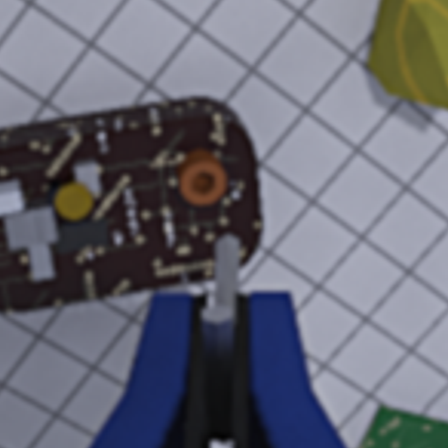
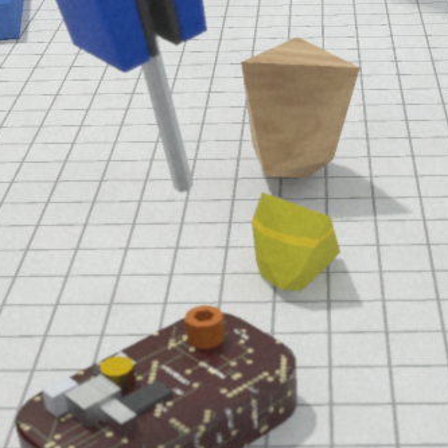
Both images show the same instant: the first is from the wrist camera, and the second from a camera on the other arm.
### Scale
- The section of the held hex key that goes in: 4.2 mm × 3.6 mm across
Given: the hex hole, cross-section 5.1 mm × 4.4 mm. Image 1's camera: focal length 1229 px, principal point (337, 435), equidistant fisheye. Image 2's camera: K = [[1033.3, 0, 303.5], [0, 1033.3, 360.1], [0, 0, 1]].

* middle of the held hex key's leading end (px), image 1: (228, 245)
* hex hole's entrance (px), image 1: (203, 183)
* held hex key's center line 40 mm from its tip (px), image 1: (223, 388)
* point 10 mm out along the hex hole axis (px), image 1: (211, 205)
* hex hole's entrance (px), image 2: (203, 315)
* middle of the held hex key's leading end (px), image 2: (184, 187)
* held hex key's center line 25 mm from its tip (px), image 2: (157, 81)
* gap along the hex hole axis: 31.4 mm
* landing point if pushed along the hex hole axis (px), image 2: (196, 311)
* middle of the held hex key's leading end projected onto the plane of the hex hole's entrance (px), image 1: (201, 171)
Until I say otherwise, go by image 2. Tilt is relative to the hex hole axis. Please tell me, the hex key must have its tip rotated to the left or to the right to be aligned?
To the left.
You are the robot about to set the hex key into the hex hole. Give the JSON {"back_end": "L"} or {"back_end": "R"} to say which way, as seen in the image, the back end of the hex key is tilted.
{"back_end": "L"}
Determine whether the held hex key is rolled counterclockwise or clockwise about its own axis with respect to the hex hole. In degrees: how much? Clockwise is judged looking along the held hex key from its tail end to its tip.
Can't tell exactly from this view: probably between 27.0 degrees clockwise and 4.0 degrees counterclockwise. A closer look or another angle would help.
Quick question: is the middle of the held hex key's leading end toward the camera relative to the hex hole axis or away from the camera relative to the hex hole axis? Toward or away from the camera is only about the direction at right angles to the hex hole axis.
away
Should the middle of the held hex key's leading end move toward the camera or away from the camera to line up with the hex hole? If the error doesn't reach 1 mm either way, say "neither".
toward
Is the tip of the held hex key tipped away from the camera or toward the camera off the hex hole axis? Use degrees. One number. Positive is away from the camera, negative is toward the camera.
7.7
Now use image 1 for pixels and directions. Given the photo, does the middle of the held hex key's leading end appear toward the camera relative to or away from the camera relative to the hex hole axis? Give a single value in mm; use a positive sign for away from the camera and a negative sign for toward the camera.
-2.4
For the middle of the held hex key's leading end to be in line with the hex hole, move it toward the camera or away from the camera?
away
